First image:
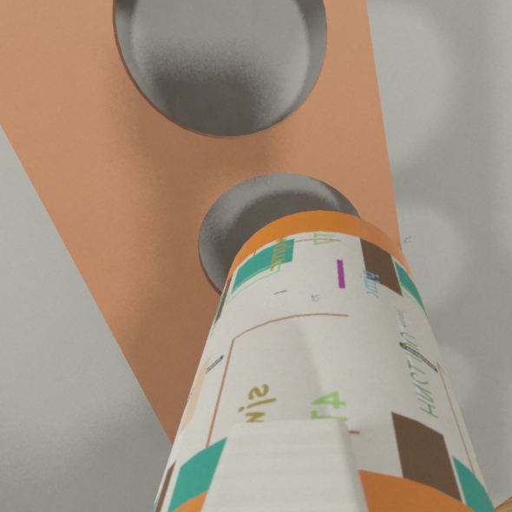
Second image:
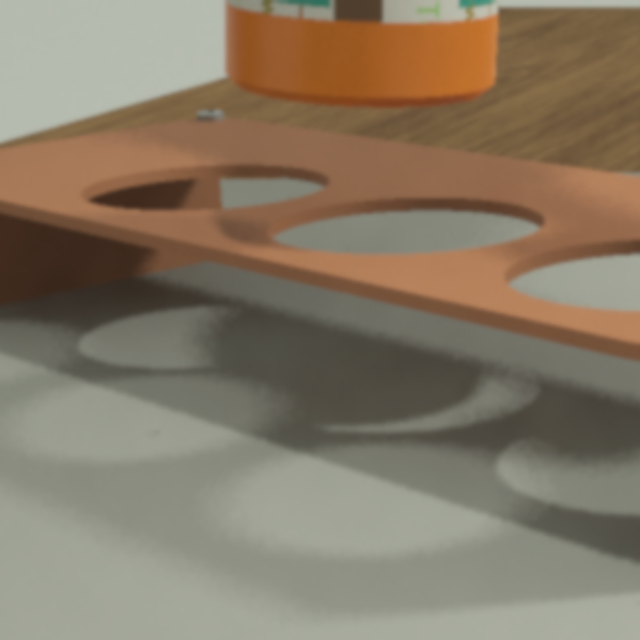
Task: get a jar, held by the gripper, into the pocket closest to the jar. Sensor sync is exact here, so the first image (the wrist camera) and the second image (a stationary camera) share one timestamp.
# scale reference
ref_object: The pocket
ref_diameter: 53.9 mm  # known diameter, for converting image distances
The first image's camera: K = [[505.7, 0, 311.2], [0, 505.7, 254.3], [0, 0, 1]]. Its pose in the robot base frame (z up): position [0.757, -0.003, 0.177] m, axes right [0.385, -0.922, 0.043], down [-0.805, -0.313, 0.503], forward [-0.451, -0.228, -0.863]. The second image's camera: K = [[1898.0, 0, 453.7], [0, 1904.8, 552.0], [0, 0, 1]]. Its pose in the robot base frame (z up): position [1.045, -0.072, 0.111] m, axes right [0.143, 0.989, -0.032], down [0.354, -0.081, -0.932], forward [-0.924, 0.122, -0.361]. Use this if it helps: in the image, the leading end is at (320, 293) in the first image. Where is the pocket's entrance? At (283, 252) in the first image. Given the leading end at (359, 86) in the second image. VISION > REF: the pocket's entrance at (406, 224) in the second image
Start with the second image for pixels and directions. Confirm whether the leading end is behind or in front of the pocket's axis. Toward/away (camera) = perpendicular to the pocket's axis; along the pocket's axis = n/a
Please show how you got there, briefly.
The second image: leading end at (359, 86), pocket at (406, 224)
The first image: leading end at (320, 293), pocket at (283, 252)
Let g be the gap along the axis, d the offset away from the second image's camera, and s the offset to the right in the second image
s ≈ -7.6 mm
In the second image it looks 25.3 mm out along the axis: 0.98 g + 0.2 d = 25.3
In the first image it looks 11.0 mm out along the axis: 0.5 g + 0.78 d - 0.38 s = 11.0
Solving: g = 27.3 mm, d = -7.1 mm
Final answer: in front
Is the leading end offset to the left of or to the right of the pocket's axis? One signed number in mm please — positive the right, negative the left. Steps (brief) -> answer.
Leading end at (359, 86), pocket at (406, 224)
Gap along the axis ≈ 27.3 mm
Pushed straight in, it lands at (367, 233)
Its miss has a component of 39.6 px to the left
Scale that way ≈ 5.22 px/mm
Offset = 39.6 / 5.22 = 7.6 mm
Final answer: -7.6
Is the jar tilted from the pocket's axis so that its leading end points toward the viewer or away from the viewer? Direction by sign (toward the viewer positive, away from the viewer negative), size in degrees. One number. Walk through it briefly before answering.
If it were straight, the jar would be seen about 83° from end-on
It's seen about 81° from end-on
Its tail end leans 83 - 81 = 2° toward the viewer, so its leading end points away from the viewer
Final answer: -2
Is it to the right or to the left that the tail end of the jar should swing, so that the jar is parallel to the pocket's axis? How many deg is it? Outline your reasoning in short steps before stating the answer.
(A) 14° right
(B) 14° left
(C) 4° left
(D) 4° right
Leading end at (359, 86)
10 mm back along its center line: (361, 30)
If it were straight, that would be at (357, 29)
The difference has a component of 4.1 px to the right
At about 5.48 px/mm, that's 4.1 / 5.48 = 0.7 mm
Its tail end leans asin(0.7 / 10) = 4° that way, so its leading end points to the left
Final answer: C
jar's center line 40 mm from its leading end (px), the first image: (321, 397)
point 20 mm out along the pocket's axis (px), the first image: (283, 287)
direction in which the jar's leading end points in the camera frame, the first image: [0.01, -0.45, 0.89]
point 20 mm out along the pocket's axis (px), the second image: (401, 118)
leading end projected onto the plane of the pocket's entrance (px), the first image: (315, 244)
